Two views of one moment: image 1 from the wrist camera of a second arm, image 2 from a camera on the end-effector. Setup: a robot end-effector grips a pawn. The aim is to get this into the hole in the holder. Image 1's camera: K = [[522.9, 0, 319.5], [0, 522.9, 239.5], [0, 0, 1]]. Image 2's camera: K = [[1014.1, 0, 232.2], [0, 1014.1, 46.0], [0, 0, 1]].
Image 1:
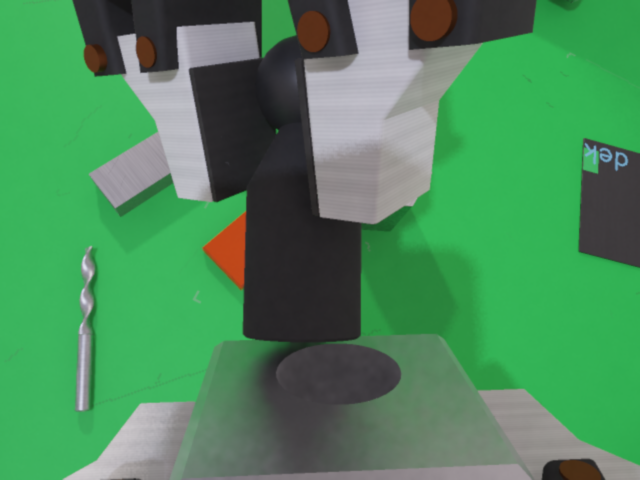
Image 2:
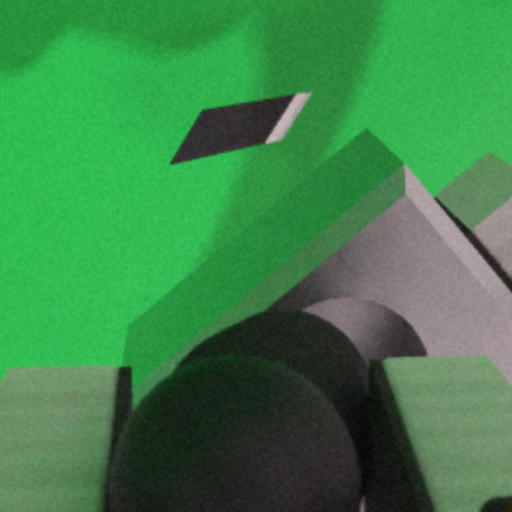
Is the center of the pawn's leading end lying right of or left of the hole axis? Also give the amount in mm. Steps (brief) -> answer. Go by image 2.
Leading end at [285, 399], hole at [345, 381]
Gap along the axis ≈ 3.9 mm
Pushed straight in, it lands at [282, 384]
Its miss has a component of 61.4 px left
Scale that way ≈ 8.76 px/mm
Offset = 61.4 / 8.76 = 7.0 mm
=> left, 7.0 mm
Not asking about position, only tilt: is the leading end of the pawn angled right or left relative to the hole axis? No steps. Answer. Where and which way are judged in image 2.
right
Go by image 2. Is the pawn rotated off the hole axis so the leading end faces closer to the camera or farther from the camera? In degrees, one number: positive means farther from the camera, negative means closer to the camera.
19
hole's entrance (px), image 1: [338, 370]
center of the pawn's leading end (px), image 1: [301, 336]
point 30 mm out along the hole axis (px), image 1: [337, 182]
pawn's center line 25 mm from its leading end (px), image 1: [304, 187]
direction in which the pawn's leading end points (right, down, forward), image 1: [-0.01, 1.00, -0.10]
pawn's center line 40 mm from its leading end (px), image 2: [239, 478]
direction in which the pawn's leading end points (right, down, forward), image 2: [0.13, 0.20, 0.97]
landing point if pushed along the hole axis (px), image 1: [302, 358]
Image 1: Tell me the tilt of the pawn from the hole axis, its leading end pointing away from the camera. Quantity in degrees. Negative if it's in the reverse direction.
-20
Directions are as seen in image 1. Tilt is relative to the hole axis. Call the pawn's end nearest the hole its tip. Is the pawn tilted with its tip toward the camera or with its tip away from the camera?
It's tilted 20° with its tip toward the camera.
